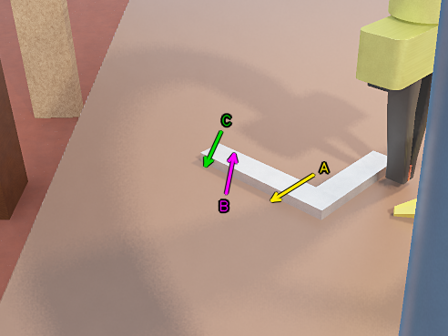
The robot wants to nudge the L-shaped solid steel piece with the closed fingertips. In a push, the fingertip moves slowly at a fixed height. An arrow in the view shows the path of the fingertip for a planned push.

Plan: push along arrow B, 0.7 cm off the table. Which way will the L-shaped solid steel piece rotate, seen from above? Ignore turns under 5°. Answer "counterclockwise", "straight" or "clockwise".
clockwise
